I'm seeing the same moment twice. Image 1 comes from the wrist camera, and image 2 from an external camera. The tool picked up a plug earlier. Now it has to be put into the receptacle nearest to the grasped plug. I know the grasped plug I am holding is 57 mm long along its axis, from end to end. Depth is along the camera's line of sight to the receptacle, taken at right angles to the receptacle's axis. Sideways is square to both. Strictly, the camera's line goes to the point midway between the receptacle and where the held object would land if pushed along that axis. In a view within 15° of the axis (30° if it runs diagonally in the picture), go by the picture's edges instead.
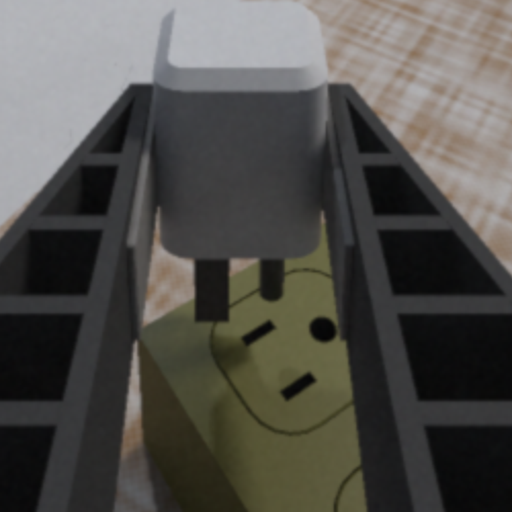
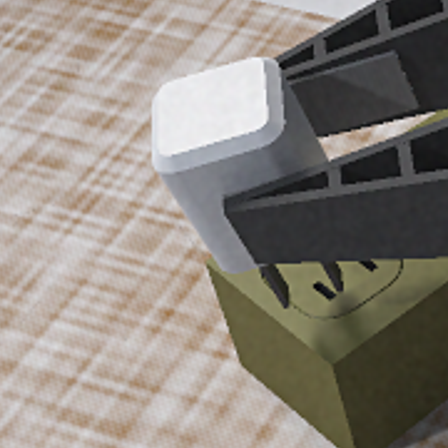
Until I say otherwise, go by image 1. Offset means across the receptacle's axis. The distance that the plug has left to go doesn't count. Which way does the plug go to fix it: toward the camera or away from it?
Toward the camera, 2 mm.
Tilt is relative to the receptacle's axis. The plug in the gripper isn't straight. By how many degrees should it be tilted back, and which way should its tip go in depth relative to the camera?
10°, tip away from the camera
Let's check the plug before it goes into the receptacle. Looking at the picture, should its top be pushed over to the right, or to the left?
Right
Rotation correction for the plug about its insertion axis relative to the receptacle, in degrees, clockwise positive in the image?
-34
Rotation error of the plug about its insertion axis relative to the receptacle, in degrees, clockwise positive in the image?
+34
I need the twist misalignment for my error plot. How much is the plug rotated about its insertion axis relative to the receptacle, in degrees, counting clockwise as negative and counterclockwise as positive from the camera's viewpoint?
-34°
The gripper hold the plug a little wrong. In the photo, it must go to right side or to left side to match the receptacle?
Right side
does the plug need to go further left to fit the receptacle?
no
